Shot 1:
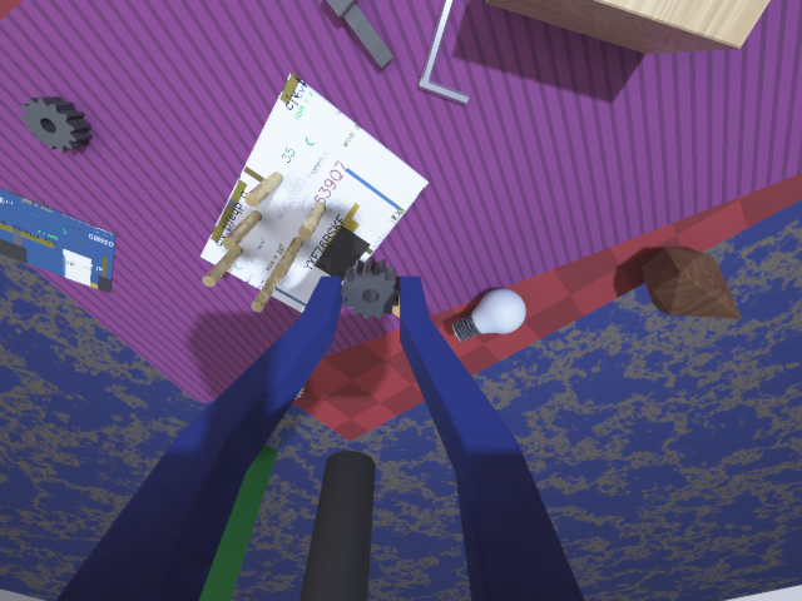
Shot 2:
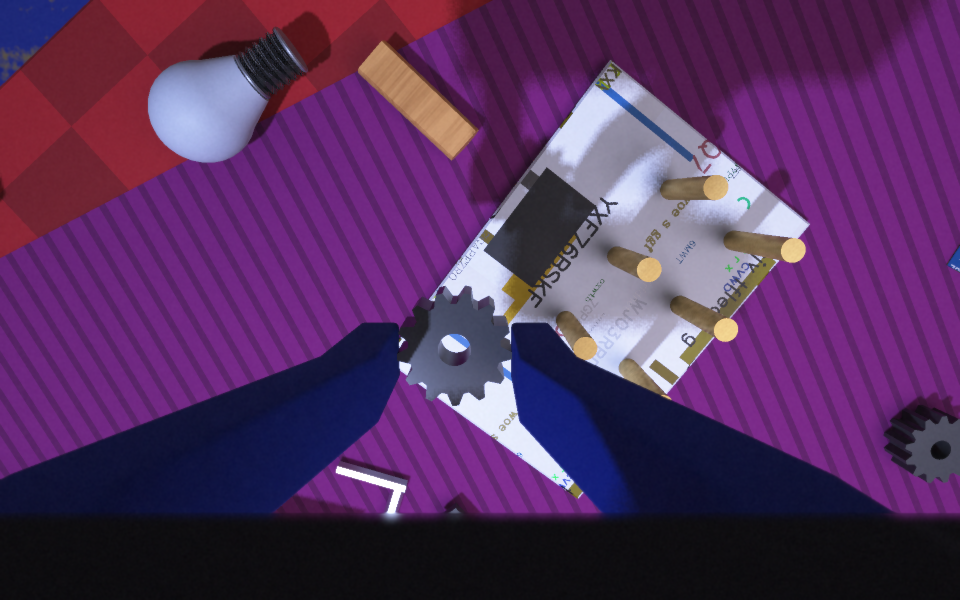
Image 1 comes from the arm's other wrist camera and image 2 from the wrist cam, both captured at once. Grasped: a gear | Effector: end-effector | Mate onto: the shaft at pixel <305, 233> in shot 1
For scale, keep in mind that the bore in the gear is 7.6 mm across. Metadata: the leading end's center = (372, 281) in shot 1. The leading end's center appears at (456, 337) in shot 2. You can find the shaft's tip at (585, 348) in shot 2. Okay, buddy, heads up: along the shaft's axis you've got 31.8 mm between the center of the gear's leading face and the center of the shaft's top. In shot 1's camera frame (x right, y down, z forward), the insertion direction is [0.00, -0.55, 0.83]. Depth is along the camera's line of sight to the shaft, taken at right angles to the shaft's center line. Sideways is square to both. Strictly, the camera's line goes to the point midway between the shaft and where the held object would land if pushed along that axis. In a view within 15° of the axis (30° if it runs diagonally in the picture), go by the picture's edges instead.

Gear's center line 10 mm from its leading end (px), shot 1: (371, 292)
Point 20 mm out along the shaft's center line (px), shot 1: (295, 250)
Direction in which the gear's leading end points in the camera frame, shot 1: [0.00, -0.55, 0.83]
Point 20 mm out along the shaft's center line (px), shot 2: (598, 366)
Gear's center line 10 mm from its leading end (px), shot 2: (454, 347)
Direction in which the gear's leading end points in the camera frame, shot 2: [0.00, -0.17, 0.99]
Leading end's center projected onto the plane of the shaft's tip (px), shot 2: (460, 313)
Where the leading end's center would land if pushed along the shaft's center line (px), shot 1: (376, 252)
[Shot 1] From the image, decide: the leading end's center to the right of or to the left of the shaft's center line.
Right
